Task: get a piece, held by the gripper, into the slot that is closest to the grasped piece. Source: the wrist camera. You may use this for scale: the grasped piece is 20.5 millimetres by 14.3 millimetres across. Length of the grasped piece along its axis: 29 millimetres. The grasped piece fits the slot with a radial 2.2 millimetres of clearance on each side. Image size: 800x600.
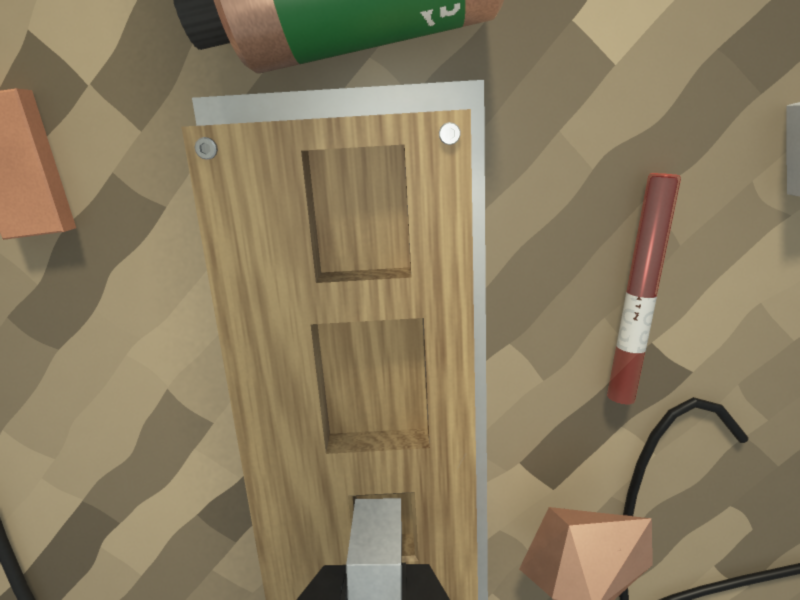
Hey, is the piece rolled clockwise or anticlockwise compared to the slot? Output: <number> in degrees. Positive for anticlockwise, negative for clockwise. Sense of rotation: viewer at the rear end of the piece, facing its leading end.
-3
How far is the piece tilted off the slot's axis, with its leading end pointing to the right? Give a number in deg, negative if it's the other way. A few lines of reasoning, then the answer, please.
Leading end at (378, 526)
20 mm back along its center line: (376, 572)
If it were straight, that would be at (376, 577)
The difference has a component of 0.8 px to the left
At about 3.54 px/mm, that's 0.8 / 3.54 = 0.2 mm
Its rear end leans asin(0.2 / 20) = 1° that way, so its leading end points to the right
=> 1
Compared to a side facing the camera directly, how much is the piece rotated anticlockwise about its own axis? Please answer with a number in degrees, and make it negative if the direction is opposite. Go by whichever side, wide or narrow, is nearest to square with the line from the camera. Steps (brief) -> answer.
Across its leading end, its midline runs from (356, 527) to (401, 526)
Square to the camera, that would run from (356, 525) to (401, 528)
So it's rolled about 4° anticlockwise
=> 4
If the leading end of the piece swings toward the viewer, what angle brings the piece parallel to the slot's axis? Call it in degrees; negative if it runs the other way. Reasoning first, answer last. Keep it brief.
If it were straight, the piece would be seen about 42° from end-on
It's seen about 36° from end-on
Its rear end leans 42 - 36 = 6° toward the viewer, so its leading end points away from the viewer
=> 6
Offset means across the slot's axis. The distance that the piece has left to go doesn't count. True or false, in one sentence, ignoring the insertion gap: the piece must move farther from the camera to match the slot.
True, it must move farther from the camera.
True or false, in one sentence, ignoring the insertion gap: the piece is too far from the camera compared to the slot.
False, it is not too far from the camera.
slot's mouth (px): (384, 529)
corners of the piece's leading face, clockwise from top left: (355, 498), (400, 498), (401, 554), (357, 554)
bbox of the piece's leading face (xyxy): [355, 498, 401, 554]
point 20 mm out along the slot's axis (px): (382, 579)
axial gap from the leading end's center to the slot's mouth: 1.1 mm
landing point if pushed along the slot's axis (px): (379, 524)
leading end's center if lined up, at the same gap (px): (384, 531)
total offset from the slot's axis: 2.5 mm
